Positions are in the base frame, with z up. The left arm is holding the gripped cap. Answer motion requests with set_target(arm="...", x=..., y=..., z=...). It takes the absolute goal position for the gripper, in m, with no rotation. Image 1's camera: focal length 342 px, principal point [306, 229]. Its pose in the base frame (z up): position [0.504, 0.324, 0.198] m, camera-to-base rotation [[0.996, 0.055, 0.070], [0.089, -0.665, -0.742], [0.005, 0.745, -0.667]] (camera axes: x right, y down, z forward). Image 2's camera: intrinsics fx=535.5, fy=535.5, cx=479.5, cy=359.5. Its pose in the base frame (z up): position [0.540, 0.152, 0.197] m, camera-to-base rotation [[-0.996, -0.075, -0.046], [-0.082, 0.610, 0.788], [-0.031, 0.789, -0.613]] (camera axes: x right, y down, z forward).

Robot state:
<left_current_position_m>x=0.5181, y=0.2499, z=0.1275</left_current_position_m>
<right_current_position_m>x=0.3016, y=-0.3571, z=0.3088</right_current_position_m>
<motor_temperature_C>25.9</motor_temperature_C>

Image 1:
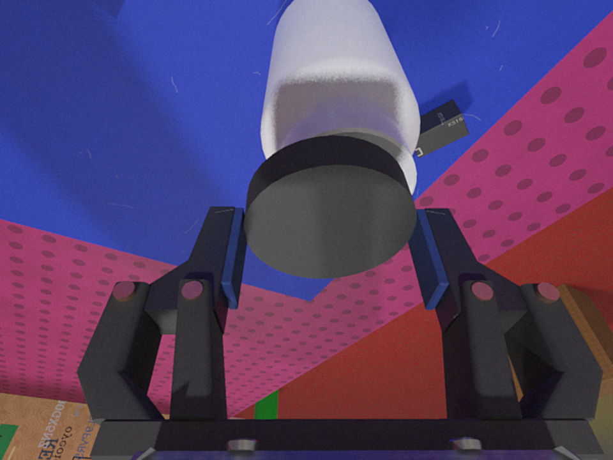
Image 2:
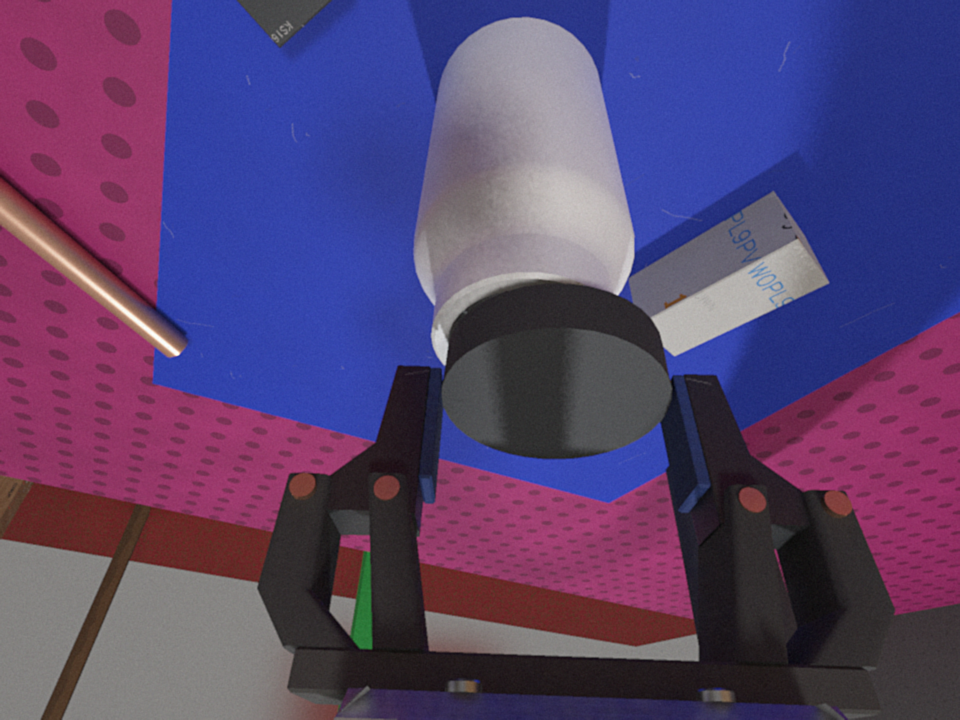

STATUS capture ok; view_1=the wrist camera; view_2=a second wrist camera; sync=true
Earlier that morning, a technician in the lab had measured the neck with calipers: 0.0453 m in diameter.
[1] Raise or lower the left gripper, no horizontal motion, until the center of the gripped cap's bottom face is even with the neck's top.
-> set_target(arm="left", x=0.5181, y=0.2499, z=0.1223)
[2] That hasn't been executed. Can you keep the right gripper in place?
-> set_target(arm="right", x=0.3016, y=-0.3571, z=0.3088)
